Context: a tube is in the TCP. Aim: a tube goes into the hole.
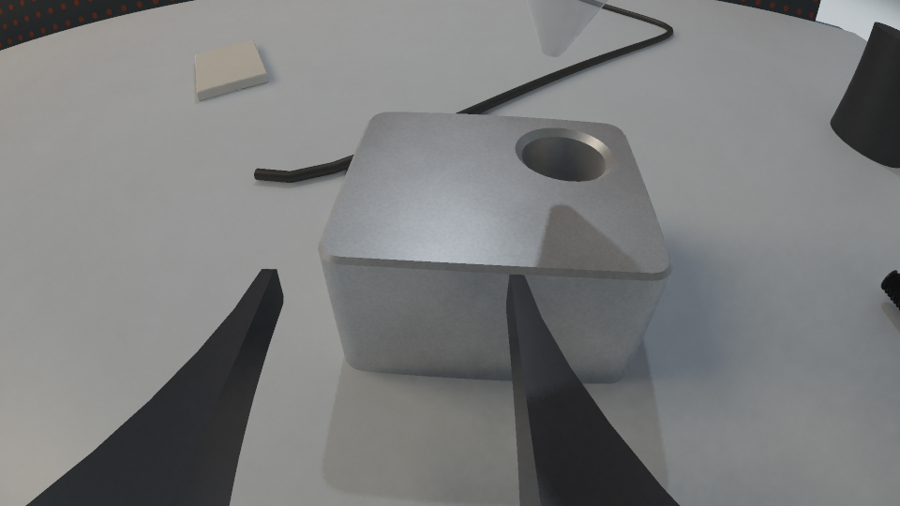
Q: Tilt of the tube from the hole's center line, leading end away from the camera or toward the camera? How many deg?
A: Away, 9°
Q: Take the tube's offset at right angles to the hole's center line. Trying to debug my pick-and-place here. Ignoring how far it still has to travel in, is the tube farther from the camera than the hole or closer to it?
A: Closer
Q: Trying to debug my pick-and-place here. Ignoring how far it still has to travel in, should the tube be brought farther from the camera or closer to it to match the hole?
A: Farther
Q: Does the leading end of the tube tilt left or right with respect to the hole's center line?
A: Left
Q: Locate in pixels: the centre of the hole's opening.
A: (565, 152)
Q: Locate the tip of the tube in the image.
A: (551, 51)
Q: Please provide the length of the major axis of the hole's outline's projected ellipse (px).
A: 86 px
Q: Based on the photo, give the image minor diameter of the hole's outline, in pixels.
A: 44 px
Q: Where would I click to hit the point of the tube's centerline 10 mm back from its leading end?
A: (559, 15)
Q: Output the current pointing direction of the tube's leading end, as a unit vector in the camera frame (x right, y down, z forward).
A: [-0.06, 0.59, 0.80]
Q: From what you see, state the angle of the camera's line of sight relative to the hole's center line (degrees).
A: 59°
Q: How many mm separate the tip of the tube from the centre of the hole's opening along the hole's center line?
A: 30 mm
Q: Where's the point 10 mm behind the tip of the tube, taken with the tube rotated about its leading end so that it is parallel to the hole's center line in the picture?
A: (555, 12)
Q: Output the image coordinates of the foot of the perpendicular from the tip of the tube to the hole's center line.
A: (579, 51)
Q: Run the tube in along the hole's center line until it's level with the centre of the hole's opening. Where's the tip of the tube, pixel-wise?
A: (539, 153)
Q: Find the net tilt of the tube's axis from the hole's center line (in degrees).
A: 11°
